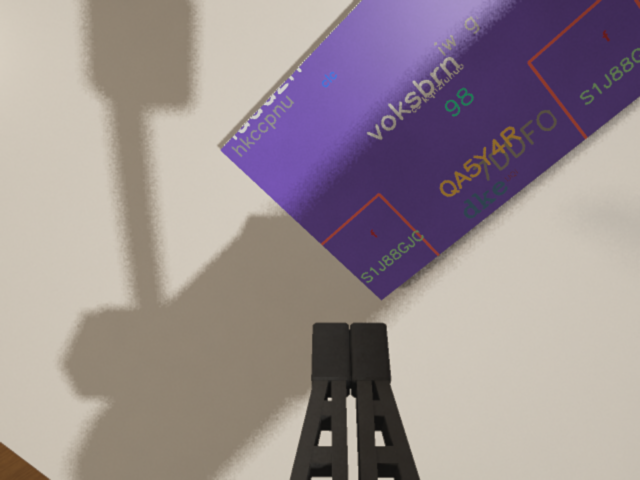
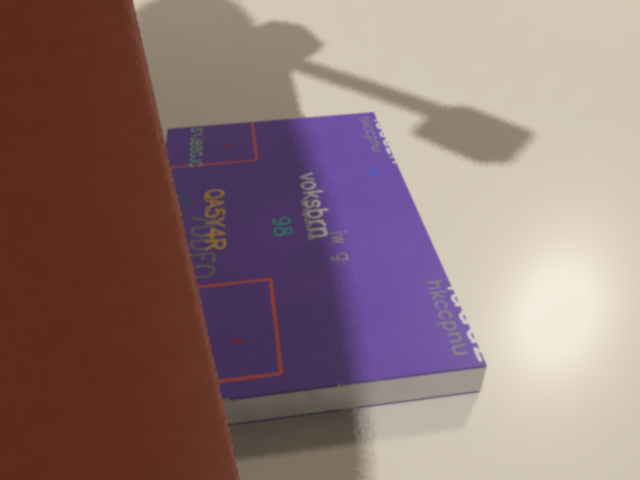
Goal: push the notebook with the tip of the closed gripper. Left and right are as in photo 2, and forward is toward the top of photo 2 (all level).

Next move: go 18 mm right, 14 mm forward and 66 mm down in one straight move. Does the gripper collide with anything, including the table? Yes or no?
No
